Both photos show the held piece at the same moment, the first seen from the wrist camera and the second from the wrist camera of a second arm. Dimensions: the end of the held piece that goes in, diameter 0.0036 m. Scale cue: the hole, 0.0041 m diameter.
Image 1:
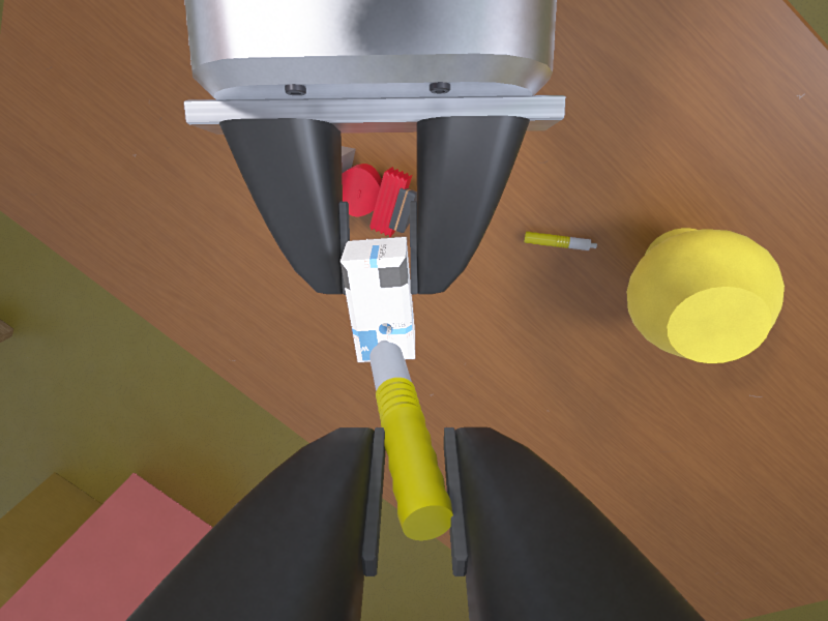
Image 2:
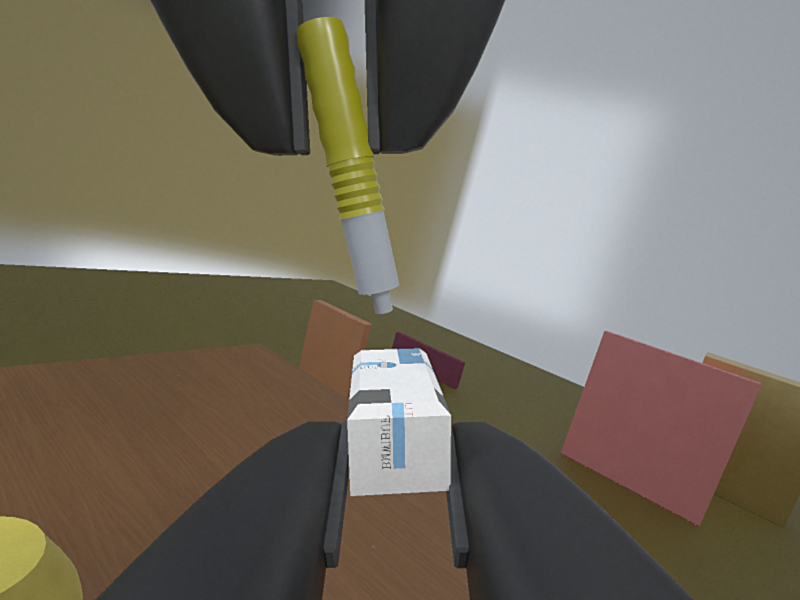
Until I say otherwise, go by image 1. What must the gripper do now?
Swing the held piece's back end 11° to the left and 3° away from the viewer, pivoting on its tip. Move the held piece 3 mm away from the viewer. Then push it straight in.
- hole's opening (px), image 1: [385, 329]
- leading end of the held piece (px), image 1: [383, 345]
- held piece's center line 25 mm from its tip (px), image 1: [399, 409]
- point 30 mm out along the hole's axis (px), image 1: [378, 400]
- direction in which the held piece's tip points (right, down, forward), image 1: [-0.19, -0.47, 0.86]
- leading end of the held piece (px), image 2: [384, 311]
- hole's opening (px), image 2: [387, 364]
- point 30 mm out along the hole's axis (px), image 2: [384, 221]
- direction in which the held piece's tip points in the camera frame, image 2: [0.21, 0.95, 0.21]
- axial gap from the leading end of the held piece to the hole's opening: 12 mm
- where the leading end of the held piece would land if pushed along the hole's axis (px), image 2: [385, 369]
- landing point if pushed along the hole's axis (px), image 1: [386, 320]
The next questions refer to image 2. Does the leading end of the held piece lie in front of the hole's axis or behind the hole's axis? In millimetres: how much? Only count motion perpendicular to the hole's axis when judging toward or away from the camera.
3 mm in front
